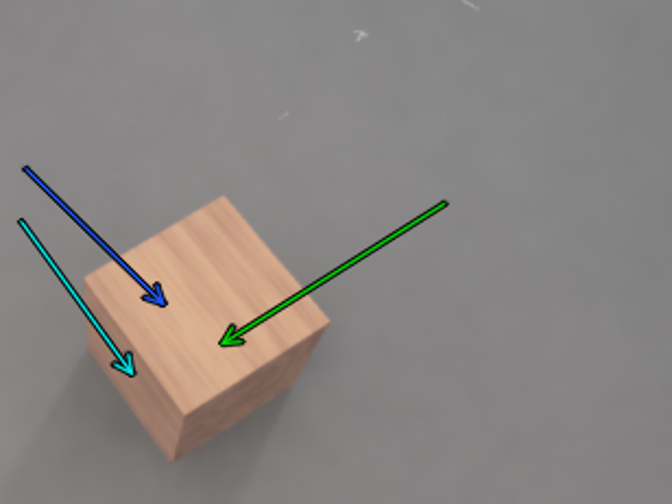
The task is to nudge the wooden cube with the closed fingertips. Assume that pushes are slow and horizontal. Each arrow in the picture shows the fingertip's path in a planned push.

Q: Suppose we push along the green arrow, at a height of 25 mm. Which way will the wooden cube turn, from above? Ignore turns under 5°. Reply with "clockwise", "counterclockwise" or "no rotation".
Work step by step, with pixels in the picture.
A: The push goes from [444, 203] to [222, 343].
In the picture, it goes mostly left.
The center of mass is at [196, 335]. Projected to the push's height, it's at [199, 322].
The push's line passes below the center of mass.
Pushing left, below the center of mass, turns it clockwise.
Answer: clockwise
